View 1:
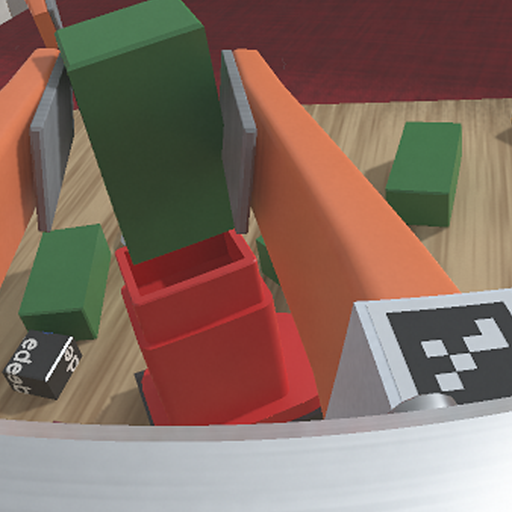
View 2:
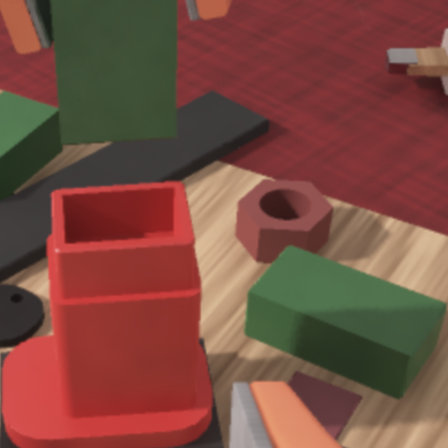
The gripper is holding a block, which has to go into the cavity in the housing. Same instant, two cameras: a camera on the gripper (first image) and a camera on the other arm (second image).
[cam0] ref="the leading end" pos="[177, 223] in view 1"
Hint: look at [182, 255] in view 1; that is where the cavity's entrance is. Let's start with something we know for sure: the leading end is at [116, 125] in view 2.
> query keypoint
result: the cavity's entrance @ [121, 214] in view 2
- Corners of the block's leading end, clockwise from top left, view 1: [119, 219], [215, 185], [239, 226], [136, 264]
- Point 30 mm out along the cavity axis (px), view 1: [153, 155]
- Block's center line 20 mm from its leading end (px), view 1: [158, 153]
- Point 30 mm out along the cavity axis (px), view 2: [117, 93]
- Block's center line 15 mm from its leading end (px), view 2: [114, 58]
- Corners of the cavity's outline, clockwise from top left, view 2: [62, 194], [174, 186], [183, 235], [64, 244]
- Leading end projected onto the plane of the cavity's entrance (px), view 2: [118, 190]
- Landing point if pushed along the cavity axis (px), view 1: [193, 278]
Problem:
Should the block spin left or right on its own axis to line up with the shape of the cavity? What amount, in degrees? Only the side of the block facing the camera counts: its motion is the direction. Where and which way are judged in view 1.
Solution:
0°
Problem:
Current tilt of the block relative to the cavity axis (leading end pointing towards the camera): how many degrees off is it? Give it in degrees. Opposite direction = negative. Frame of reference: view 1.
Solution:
-6
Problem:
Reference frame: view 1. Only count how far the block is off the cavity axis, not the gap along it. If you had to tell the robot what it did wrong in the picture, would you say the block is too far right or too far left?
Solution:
I'd say it's too far right.
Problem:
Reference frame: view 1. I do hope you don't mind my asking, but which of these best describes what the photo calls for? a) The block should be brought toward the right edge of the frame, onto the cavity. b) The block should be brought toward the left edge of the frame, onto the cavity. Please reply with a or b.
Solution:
b
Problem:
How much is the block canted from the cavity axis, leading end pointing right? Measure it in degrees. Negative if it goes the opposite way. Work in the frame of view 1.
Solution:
-1
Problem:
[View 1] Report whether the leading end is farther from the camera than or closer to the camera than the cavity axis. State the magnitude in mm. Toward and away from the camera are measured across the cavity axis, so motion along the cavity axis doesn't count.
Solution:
9.3 mm closer
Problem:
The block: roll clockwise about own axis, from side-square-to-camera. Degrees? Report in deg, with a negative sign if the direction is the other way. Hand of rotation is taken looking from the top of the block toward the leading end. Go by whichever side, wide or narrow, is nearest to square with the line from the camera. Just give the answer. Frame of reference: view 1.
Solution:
-7
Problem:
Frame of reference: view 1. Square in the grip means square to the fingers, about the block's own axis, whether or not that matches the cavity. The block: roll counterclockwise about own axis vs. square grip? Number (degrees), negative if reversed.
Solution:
16
